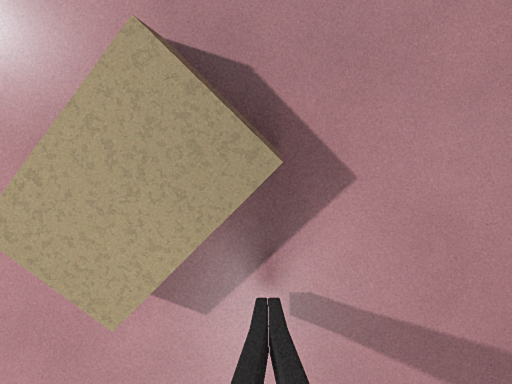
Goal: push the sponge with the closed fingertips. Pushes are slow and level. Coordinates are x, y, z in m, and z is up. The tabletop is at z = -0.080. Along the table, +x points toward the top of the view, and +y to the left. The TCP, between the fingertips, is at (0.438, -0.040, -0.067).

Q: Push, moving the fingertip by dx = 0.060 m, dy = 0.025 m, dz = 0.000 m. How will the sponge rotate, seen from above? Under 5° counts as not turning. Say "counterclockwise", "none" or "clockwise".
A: counterclockwise

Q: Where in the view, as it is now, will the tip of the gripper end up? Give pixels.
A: (204, 176)

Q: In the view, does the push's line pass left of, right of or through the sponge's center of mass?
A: Right of it

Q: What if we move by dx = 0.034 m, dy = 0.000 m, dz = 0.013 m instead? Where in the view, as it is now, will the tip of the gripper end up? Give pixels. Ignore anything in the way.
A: (269, 255)

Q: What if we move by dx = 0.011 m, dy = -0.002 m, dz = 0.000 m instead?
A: (272, 289)

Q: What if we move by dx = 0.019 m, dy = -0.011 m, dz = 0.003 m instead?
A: (295, 275)
